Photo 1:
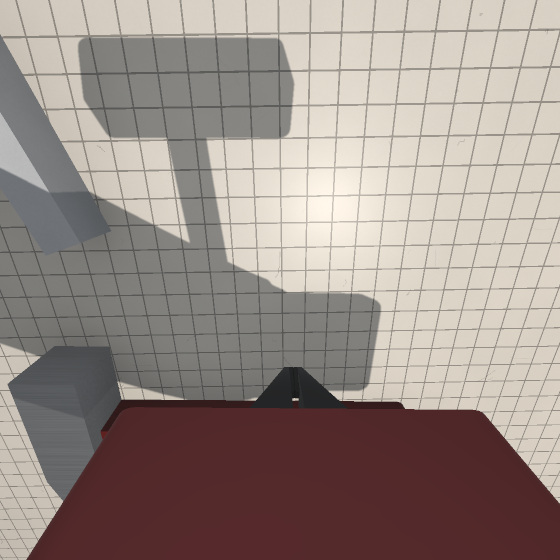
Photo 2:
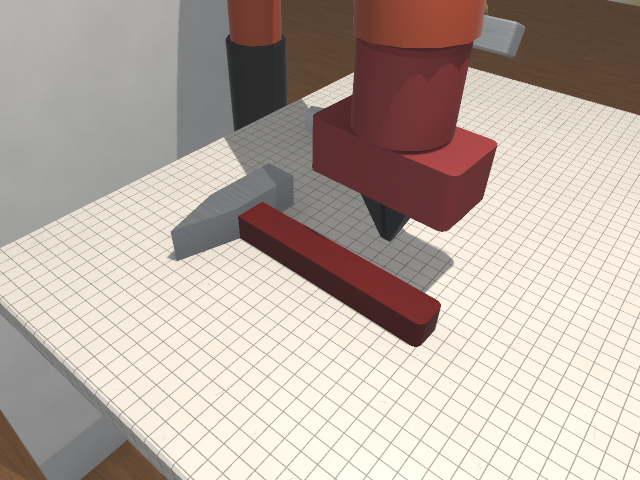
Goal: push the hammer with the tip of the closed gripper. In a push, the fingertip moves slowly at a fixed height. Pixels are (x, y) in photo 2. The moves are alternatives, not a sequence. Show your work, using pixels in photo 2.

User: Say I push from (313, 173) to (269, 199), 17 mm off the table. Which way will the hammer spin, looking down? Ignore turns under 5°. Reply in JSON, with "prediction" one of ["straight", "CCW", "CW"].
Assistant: Center of mass: (249, 211)
Looking along the push, its line passes 2 mm left of the center of mass.
That leaves almost no lever to turn it.
Answer: {"prediction": "straight"}

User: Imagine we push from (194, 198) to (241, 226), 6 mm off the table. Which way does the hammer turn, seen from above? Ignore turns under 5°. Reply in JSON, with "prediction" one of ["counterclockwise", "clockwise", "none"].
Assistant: Center of mass: (249, 211)
Looking along the push, its line passes 12 mm right of the center of mass.
Pushing on the right turns it counterclockwise.
Answer: {"prediction": "counterclockwise"}

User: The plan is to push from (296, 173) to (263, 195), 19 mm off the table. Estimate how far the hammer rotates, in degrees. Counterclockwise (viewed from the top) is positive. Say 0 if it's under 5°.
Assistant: Center of mass: (249, 211)
Looking along the push, its line passes 3 mm right of the center of mass.
That leaves almost no lever to turn it.
Answer: 0

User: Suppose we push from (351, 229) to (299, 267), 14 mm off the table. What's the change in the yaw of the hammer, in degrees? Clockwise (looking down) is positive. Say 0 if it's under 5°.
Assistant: Center of mass: (249, 211)
Looking along the push, its line passes 80 mm left of the center of mass.
Pushing on the left turns it clockwise.
Answer: 23

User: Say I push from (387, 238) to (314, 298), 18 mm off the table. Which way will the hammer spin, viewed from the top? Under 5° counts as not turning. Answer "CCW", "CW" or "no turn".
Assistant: Center of mass: (249, 211)
Looking along the push, its line passes 111 mm left of the center of mass.
Pushing on the left turns it clockwise.
Answer: CW
